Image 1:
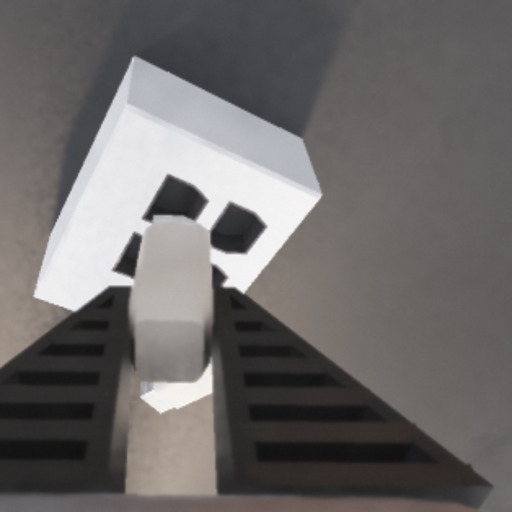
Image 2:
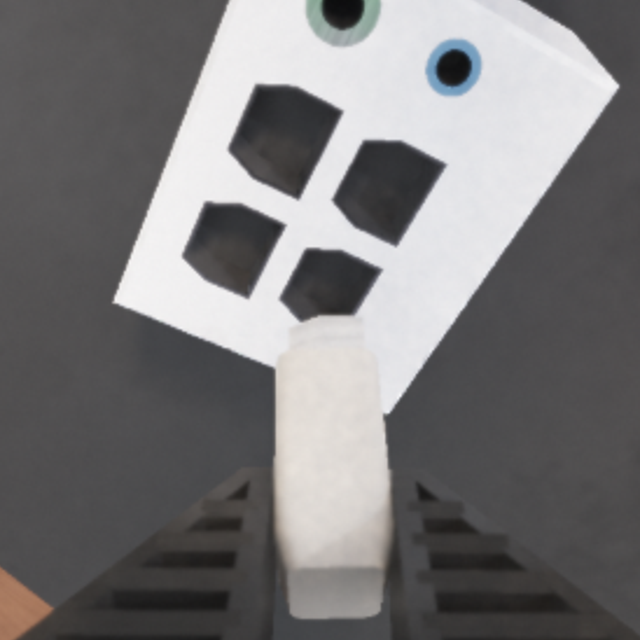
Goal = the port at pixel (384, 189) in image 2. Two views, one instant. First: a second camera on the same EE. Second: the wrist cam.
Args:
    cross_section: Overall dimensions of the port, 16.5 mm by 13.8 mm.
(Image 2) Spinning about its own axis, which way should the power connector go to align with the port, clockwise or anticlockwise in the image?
It should go clockwise.
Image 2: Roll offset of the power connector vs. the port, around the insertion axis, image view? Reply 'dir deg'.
ccw 27
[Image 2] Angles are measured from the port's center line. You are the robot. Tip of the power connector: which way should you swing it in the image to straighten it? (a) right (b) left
a
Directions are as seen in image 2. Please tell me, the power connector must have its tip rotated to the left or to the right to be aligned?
To the right.
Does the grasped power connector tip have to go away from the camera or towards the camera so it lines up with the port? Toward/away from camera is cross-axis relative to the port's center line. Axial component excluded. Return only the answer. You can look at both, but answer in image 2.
Towards
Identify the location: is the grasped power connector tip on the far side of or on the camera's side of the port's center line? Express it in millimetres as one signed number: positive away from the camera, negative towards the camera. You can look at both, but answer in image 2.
21.6
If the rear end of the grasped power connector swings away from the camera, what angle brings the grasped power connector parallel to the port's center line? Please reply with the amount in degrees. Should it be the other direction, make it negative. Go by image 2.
-11
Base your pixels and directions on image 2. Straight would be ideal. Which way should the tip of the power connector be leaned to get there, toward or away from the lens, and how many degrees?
Away from the lens, 11°
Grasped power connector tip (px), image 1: (177, 241)
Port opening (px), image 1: (144, 260)
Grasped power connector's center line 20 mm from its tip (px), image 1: (174, 278)
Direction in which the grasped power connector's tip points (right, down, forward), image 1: [0.05, -0.47, 0.88]
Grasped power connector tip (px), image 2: (325, 348)
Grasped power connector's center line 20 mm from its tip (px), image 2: (328, 433)
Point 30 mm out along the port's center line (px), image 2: (393, 268)
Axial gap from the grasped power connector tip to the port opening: 19.0 mm
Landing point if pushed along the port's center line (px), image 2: (326, 295)
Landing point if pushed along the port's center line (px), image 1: (177, 203)
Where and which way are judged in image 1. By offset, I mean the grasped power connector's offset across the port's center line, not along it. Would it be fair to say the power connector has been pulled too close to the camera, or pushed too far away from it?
pulled
